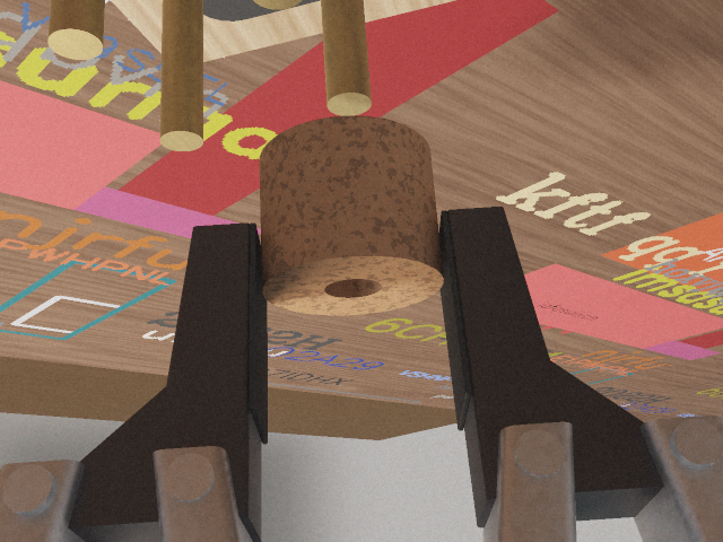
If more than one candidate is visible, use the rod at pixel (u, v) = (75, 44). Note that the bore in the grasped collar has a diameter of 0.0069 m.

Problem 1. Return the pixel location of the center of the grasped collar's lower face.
x=345, y=158
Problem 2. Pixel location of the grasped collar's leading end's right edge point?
x=427, y=159
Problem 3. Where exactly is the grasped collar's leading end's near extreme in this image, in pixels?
x=358, y=114
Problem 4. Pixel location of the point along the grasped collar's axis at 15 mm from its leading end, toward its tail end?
x=352, y=269
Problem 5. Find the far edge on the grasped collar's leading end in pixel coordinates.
x=334, y=194
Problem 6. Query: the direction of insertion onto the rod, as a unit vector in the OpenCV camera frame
[-0.07, -0.94, 0.34]
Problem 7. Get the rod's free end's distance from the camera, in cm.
11.2 cm
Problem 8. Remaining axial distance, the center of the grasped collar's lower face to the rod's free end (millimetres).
13.4 mm
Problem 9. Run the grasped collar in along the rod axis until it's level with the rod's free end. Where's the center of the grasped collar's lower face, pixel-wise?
x=339, y=67
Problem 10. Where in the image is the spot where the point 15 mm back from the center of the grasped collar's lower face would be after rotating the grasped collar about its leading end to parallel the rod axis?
x=352, y=269
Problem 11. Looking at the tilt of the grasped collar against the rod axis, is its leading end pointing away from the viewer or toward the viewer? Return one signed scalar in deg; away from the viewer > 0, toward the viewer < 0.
0.1
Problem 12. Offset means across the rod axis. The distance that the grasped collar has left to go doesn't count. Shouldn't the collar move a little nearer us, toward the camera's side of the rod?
Yes
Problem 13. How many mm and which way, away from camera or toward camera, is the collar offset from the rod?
2.8 mm away from the camera.
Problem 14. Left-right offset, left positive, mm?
-32.8 mm
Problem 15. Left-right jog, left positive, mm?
32.8 mm
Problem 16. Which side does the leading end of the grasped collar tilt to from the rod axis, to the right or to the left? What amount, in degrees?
right, 0.1 degrees
